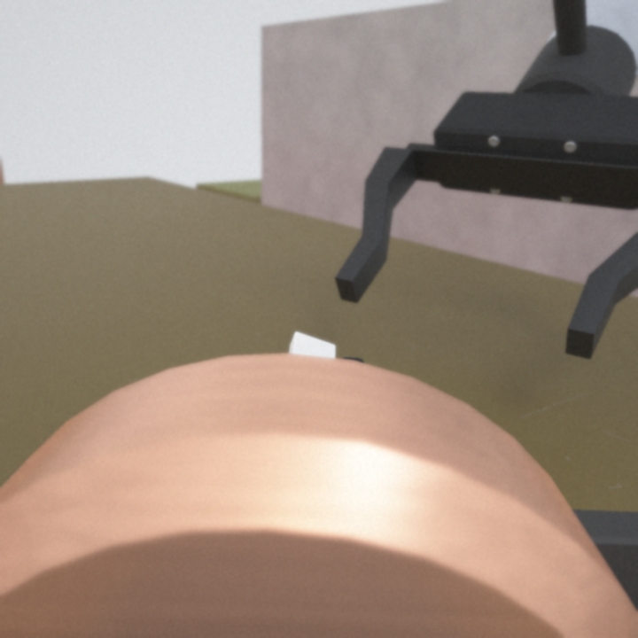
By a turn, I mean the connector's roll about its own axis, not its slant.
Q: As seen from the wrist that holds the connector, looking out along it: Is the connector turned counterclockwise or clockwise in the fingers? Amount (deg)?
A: 19° clockwise
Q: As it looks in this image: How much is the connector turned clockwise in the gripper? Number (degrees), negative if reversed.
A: 19
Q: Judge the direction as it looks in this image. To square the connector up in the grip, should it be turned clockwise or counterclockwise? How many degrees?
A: 19° counterclockwise
